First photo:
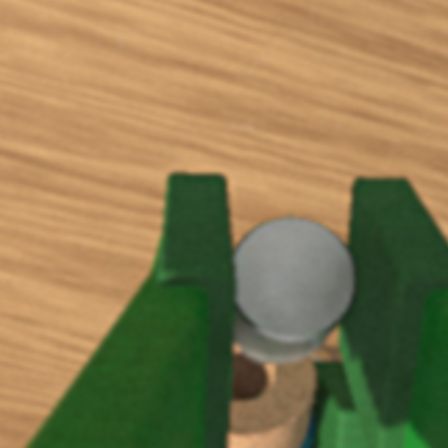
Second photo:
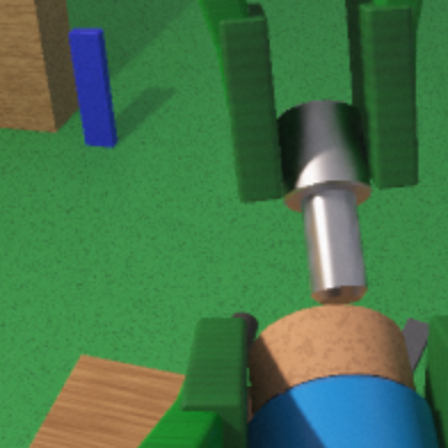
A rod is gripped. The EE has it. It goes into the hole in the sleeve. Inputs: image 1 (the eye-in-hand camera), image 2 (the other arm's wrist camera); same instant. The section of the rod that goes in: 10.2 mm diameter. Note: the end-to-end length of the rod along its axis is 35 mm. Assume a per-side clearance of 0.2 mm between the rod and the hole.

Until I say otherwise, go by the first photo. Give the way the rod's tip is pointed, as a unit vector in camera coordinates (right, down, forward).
[-0.05, 0.45, 0.89]

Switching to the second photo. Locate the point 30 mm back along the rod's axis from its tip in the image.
(321,144)

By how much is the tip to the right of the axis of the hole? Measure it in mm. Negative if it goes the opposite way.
4

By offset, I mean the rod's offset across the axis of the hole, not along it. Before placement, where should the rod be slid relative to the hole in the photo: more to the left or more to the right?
It should be slid more to the left.

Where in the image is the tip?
(340,300)

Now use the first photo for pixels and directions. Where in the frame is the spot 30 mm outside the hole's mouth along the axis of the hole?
(250,248)

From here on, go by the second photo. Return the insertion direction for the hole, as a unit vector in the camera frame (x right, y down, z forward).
[0.07, 0.73, -0.68]

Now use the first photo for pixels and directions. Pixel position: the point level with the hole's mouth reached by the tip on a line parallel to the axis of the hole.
(260,374)

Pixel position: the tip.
(266,334)

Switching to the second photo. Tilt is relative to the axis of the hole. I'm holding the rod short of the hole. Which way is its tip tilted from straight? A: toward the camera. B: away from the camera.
B

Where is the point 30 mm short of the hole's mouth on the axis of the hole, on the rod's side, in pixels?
(307,228)

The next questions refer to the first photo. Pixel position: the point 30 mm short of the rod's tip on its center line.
(288,287)

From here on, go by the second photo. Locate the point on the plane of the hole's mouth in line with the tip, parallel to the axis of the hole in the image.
(349,349)

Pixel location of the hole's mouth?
(326,353)

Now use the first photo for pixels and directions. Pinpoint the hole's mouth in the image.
(238,371)

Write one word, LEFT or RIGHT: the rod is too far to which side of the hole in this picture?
RIGHT

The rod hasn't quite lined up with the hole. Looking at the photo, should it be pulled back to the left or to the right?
It should be pulled back to the left.
